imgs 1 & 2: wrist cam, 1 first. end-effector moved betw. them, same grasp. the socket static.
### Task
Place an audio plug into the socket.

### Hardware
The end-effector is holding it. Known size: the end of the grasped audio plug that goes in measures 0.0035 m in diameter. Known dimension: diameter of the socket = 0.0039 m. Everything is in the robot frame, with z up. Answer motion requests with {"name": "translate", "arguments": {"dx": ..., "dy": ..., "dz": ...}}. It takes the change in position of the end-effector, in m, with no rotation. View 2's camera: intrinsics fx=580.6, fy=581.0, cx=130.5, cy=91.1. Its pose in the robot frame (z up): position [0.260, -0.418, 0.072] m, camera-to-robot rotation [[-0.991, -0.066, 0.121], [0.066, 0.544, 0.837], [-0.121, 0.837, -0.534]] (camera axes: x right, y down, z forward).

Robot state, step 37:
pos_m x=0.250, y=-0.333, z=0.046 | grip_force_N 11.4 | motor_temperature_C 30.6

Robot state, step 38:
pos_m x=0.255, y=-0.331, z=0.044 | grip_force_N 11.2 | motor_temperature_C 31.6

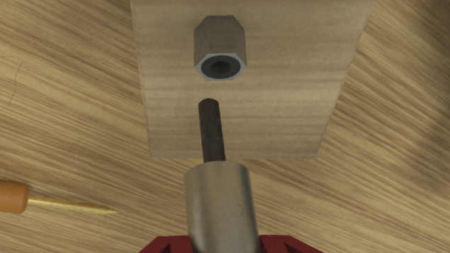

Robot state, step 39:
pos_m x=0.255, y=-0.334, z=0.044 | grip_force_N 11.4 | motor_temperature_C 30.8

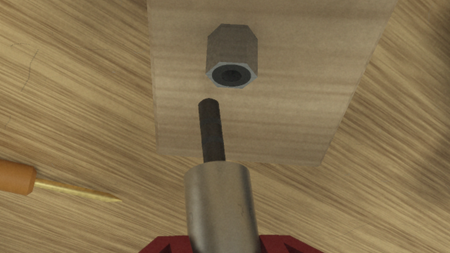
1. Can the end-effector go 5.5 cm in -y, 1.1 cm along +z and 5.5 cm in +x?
{"name": "translate", "arguments": {"dx": 0.055, "dy": -0.055, "dz": 0.011}}

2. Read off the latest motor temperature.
30.8 C
